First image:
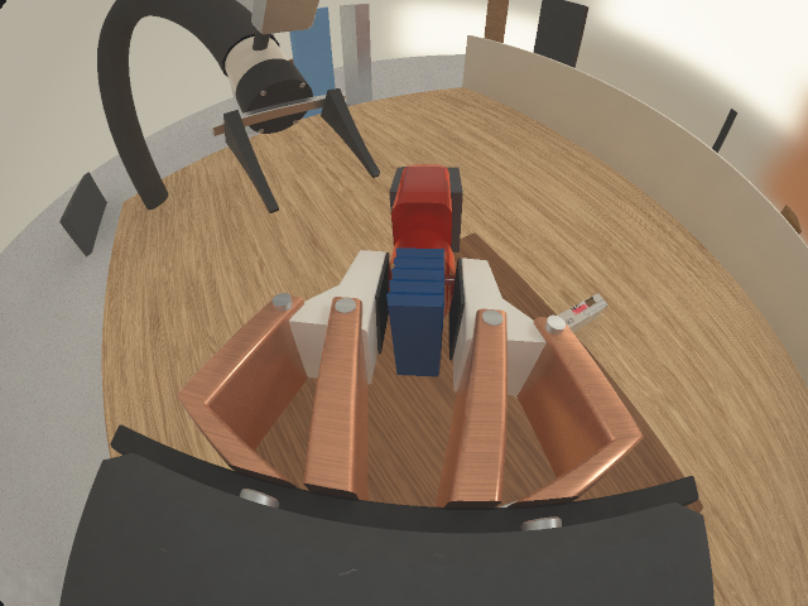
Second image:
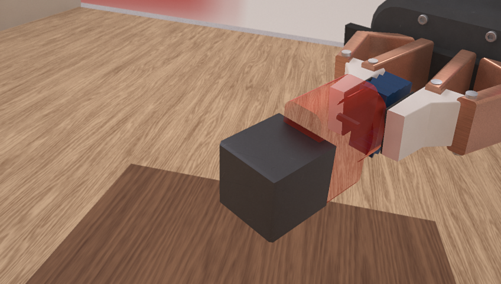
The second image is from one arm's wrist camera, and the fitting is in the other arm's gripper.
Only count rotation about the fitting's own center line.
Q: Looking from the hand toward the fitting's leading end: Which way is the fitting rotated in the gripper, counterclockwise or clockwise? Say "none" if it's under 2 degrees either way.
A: Counterclockwise
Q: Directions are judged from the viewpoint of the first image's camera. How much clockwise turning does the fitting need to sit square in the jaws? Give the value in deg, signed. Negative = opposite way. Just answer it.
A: 4
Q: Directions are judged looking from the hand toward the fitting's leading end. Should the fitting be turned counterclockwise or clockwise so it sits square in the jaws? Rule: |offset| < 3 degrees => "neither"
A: Clockwise
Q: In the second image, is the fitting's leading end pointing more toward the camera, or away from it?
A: Toward
